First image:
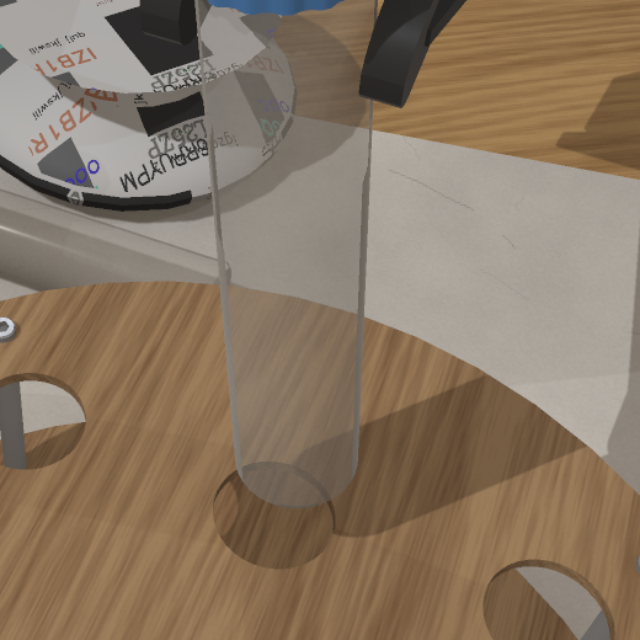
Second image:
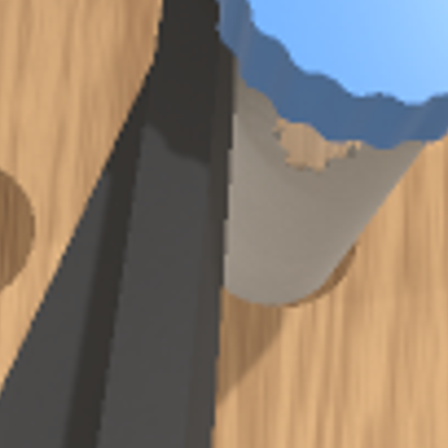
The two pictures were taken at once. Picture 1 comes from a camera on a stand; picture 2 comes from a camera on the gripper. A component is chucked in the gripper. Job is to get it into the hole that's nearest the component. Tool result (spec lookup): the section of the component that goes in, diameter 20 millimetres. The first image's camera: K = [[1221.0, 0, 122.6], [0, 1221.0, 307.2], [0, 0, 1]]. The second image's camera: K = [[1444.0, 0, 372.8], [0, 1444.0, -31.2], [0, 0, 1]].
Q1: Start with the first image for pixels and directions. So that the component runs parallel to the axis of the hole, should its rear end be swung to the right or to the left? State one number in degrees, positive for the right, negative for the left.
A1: +8
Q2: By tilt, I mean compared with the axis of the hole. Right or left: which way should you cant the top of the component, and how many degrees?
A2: Right, 8 degrees
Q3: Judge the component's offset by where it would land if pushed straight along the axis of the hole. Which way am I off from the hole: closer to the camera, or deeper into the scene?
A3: Deeper into the scene.
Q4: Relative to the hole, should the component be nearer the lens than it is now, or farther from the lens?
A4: Nearer
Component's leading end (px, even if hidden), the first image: (296, 459)
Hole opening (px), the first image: (274, 513)
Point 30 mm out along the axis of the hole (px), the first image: (295, 415)
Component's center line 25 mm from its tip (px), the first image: (293, 364)
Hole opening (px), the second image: (285, 234)
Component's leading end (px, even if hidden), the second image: (271, 232)
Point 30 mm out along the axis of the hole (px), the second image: (275, 192)
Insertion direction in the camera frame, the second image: [-0.01, 0.35, 0.94]
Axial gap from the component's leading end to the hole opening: 14.9 mm
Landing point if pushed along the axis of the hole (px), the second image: (276, 250)
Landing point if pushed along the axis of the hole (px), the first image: (285, 505)
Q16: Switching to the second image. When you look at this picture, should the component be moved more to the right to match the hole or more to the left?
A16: right
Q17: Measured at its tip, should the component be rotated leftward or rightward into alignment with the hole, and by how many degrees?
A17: Rightward, 8°
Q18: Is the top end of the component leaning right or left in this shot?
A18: Right.
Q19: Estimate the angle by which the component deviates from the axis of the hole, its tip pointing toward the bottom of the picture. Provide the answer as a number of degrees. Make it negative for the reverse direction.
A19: +1
